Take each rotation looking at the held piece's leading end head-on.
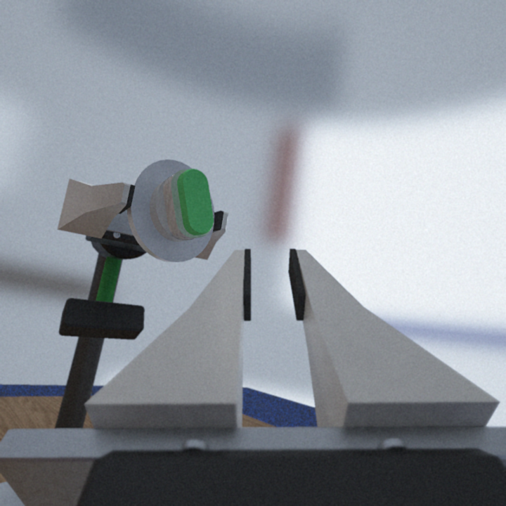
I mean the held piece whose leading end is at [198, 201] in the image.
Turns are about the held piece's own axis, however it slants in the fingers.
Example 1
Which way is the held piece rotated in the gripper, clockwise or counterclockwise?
counterclockwise
